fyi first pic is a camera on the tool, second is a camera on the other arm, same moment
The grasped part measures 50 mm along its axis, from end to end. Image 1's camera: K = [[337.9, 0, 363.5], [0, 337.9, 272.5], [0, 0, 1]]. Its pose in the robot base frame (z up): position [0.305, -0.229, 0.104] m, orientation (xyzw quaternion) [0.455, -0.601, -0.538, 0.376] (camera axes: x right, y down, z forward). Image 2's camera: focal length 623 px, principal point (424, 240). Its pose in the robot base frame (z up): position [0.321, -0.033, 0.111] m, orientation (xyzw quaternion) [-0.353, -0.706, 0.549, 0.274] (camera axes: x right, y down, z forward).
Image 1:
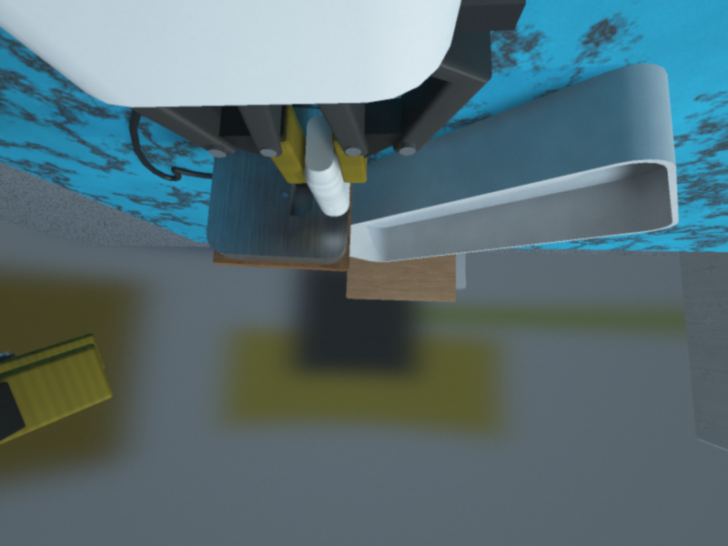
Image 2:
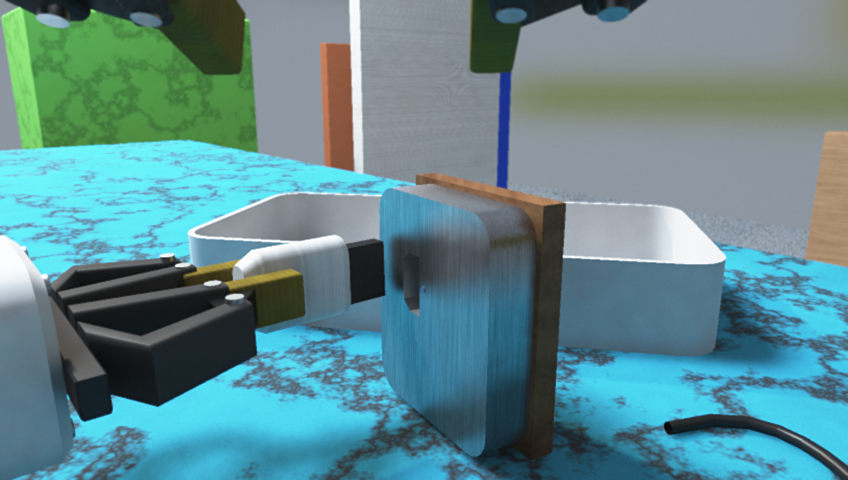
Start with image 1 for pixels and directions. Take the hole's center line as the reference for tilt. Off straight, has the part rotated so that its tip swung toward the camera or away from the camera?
Toward the camera
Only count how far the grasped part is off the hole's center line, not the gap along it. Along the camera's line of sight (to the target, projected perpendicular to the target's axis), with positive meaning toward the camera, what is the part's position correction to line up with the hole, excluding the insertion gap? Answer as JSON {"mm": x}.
{"mm": -5.2}
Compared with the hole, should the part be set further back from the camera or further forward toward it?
Further back
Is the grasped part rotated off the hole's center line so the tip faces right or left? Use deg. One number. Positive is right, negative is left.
7
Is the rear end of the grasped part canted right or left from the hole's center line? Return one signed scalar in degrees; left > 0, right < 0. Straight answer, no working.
7
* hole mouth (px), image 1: (301, 195)
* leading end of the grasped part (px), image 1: (339, 199)
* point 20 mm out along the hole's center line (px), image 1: (296, 178)
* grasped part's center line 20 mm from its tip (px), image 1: (333, 181)
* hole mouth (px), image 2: (411, 282)
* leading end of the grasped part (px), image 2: (377, 265)
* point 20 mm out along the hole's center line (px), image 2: (355, 293)
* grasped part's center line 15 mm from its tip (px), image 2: (339, 274)
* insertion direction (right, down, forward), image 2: [0.86, -0.13, 0.50]
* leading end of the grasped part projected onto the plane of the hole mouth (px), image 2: (385, 264)
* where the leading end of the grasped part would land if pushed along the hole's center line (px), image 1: (339, 201)
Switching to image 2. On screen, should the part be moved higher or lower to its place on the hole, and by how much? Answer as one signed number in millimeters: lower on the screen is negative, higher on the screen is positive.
-7.7 mm
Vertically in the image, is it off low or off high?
High
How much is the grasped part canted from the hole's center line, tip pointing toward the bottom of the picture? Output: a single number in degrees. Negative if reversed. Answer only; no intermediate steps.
-3
